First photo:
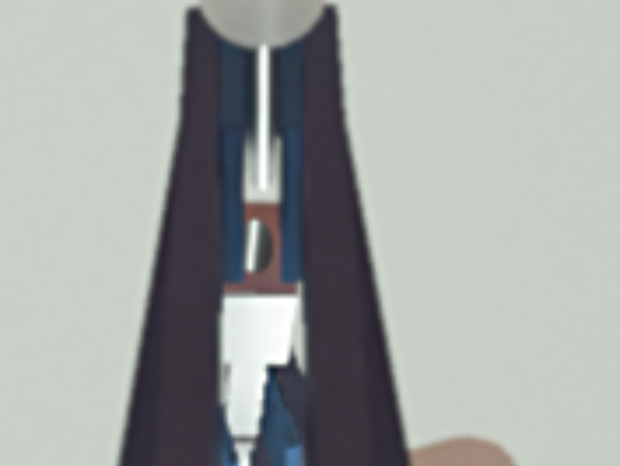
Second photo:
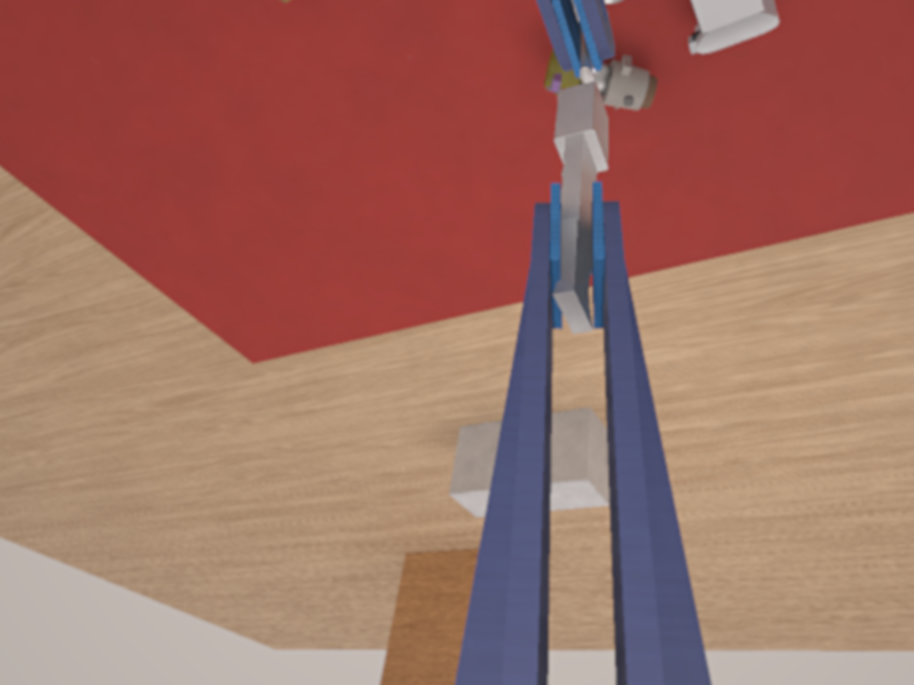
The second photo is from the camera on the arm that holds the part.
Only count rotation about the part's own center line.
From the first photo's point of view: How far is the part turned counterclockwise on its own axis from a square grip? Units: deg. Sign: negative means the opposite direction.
-16
